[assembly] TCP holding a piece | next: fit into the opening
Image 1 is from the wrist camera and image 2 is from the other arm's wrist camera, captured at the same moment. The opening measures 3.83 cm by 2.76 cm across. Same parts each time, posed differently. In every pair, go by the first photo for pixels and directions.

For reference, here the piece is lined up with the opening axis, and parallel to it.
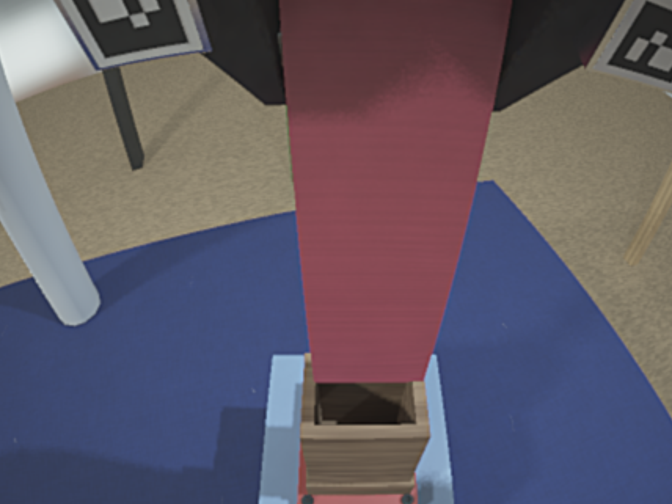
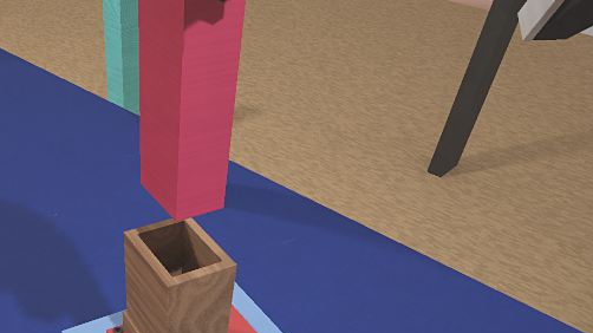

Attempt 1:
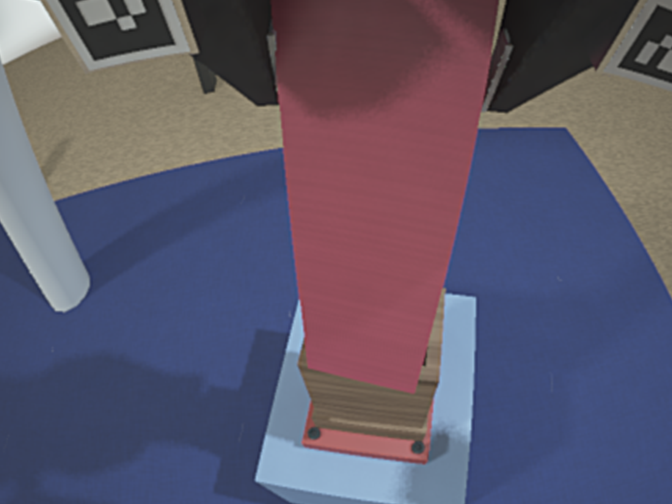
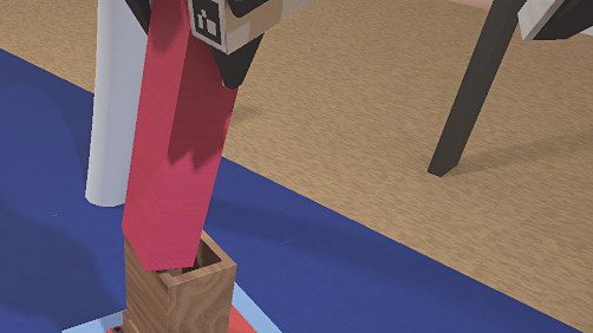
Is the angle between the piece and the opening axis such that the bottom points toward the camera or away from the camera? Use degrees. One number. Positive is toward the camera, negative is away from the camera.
8
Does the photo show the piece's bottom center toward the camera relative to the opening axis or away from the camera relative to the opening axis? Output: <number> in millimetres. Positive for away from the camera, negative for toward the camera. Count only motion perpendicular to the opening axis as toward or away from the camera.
-12.4
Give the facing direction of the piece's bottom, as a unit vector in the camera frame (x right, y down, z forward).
[0.00, 0.62, 0.78]

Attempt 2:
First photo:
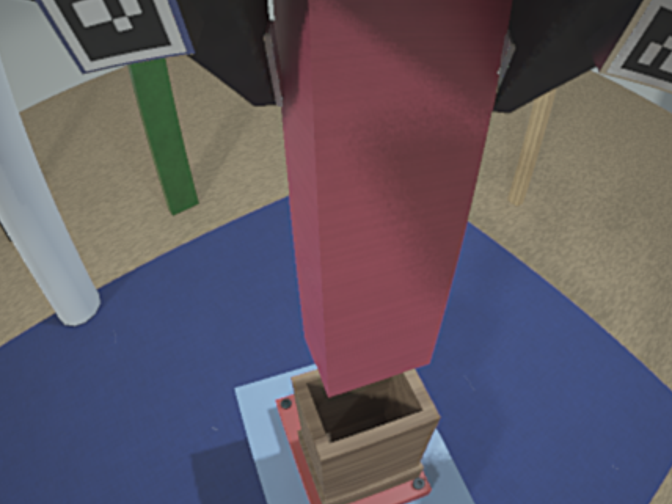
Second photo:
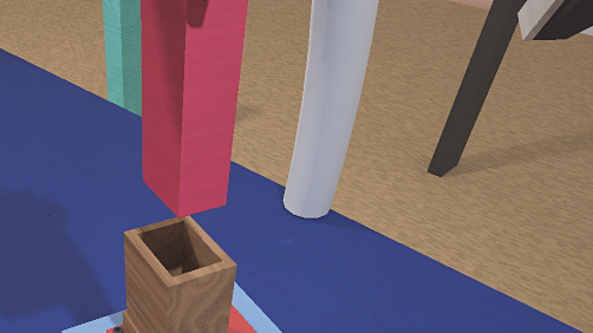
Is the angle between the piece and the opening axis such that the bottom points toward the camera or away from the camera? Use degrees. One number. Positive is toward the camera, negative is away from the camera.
0
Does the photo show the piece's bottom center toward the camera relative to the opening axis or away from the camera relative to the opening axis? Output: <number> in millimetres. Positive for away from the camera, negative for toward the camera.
1.0
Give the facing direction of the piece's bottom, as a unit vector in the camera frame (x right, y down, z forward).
[0.00, 0.62, 0.78]
